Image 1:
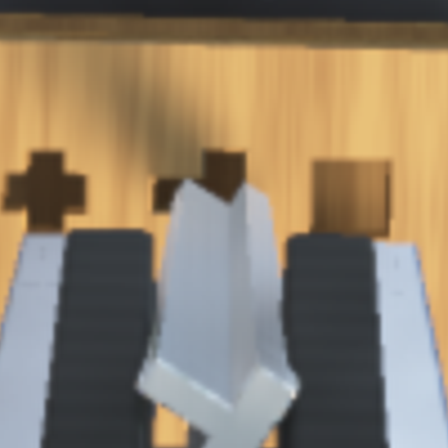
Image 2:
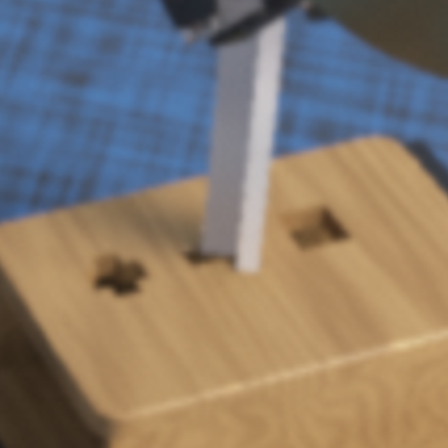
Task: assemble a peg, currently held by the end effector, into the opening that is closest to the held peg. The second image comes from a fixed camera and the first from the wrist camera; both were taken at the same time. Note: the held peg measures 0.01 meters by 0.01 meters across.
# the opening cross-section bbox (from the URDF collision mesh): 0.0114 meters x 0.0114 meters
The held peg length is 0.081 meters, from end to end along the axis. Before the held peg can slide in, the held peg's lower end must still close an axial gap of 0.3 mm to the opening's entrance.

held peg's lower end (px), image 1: [213, 208]
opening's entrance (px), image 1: [198, 196]
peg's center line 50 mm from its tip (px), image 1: [209, 306]
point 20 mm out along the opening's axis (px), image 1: [199, 231]
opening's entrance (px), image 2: [215, 250]
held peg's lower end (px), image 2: [230, 251]
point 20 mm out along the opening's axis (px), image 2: [228, 163]
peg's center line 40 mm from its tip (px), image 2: [248, 70]
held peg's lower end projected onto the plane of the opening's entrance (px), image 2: [230, 253]
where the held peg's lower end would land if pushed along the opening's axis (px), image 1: [213, 208]
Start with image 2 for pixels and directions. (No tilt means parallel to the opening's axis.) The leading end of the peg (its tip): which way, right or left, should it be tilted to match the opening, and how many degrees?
Left, 2°
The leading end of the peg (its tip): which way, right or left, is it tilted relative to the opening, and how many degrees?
Right, 2°
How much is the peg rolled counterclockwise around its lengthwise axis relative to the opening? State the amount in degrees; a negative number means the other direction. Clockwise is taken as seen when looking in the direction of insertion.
-31
